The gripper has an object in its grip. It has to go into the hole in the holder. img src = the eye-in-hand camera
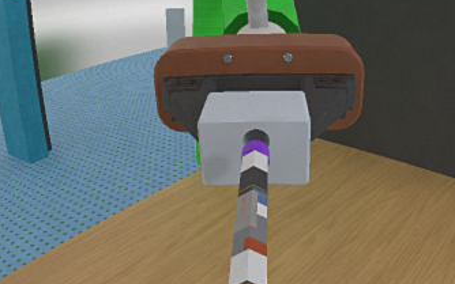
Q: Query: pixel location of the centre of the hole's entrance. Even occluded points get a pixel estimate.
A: (256, 141)
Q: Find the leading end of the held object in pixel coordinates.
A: (255, 151)
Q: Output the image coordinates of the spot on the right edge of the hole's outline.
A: (269, 142)
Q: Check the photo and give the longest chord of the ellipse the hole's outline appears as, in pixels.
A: 27
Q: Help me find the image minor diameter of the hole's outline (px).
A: 25
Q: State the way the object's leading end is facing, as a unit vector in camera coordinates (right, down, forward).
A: [-0.02, -0.60, 0.80]
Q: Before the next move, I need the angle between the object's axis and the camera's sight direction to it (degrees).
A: 24.2
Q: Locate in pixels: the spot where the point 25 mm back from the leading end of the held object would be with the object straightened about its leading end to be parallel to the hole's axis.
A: (254, 180)
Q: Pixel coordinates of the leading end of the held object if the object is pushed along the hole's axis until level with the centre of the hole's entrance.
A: (256, 138)
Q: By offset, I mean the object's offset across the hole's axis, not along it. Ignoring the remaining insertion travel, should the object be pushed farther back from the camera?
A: Yes.
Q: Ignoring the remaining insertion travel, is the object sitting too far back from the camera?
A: No.
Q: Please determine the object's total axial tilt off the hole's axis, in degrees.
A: 0.0
